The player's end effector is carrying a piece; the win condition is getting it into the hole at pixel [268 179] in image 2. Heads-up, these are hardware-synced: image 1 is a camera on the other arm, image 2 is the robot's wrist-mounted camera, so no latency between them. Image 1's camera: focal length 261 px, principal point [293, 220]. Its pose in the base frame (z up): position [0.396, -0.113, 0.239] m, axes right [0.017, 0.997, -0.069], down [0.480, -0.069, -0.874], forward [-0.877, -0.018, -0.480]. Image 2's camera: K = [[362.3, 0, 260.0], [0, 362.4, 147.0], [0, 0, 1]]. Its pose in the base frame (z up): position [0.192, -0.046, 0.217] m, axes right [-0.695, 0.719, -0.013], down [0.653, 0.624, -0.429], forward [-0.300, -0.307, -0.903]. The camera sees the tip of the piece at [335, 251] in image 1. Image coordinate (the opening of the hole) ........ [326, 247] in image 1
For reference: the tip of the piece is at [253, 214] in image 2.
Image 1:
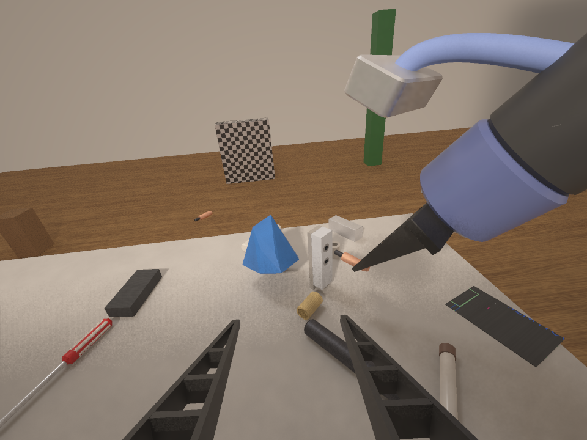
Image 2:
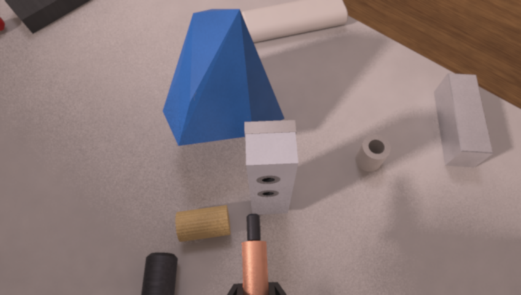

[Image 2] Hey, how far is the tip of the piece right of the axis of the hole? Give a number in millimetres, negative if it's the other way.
-7.1
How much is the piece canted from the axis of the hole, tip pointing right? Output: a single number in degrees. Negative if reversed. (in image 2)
0
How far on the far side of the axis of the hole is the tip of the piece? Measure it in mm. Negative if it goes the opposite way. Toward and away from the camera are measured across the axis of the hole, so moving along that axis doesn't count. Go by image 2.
-6.3
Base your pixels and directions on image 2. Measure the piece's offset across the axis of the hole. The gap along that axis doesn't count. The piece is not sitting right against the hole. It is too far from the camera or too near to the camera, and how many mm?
Too near to the camera, by 6.3 mm.
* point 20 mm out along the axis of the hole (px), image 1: [341, 254]
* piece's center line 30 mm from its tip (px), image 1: [359, 264]
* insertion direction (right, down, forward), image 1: [-0.73, -0.28, 0.62]
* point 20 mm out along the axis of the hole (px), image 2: [270, 224]
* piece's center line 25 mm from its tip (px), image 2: [255, 279]
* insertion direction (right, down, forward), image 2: [-0.04, -0.90, 0.43]
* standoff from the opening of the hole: 16.9 mm
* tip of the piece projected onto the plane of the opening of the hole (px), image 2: [251, 175]
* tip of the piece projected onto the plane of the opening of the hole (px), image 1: [322, 246]
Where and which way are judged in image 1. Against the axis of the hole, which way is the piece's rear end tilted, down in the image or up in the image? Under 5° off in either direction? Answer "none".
none
